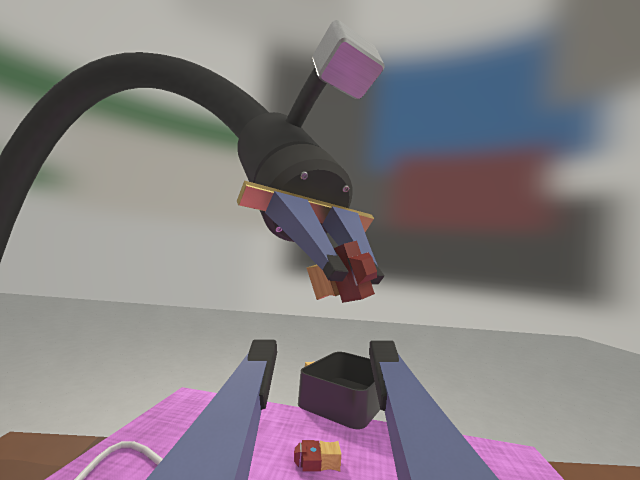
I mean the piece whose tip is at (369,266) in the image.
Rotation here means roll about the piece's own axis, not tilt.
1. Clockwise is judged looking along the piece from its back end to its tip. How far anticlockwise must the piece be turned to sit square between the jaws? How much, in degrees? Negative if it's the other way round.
18.9
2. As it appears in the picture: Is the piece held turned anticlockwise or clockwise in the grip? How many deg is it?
anticlockwise, 18.9°
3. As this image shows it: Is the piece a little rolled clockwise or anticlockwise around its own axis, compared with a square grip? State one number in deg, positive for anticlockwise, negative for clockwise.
18.9
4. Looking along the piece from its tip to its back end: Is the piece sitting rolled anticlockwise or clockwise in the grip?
anticlockwise
